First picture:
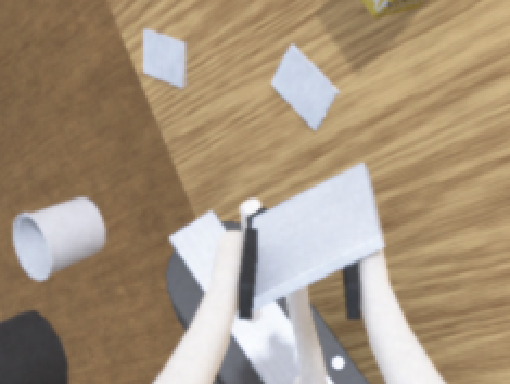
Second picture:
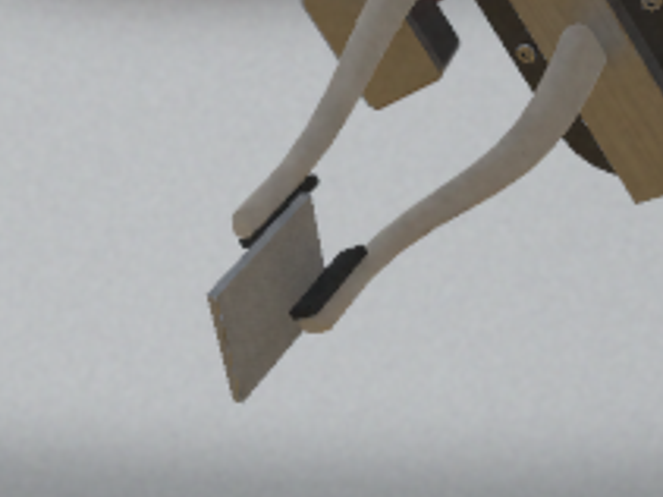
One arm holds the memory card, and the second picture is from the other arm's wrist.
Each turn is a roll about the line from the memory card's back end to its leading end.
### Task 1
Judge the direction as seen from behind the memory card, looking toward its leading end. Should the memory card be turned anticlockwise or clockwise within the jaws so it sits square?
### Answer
Clockwise
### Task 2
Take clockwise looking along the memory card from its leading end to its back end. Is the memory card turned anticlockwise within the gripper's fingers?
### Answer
No
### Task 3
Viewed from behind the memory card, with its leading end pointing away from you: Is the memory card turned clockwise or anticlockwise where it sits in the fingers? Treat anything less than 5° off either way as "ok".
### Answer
Anticlockwise
